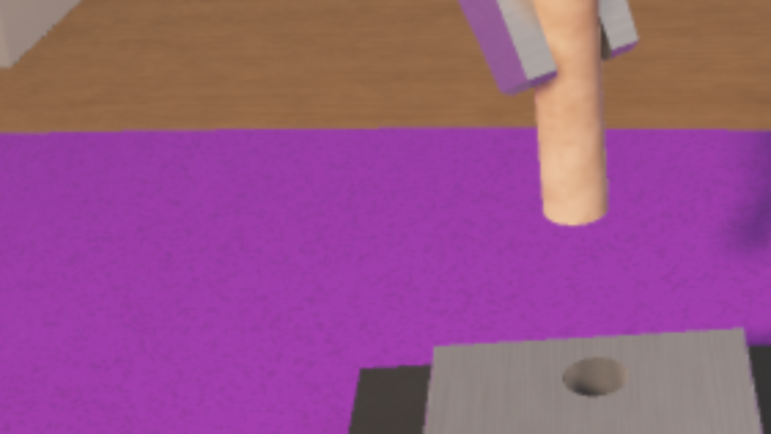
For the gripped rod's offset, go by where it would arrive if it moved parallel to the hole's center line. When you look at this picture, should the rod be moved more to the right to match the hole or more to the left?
right

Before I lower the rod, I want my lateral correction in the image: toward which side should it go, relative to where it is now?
The right.

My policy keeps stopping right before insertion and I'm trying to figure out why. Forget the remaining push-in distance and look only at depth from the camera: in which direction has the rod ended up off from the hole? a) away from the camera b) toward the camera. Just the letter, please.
a

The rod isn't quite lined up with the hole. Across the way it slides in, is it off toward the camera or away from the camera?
away

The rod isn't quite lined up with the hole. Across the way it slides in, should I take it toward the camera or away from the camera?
toward
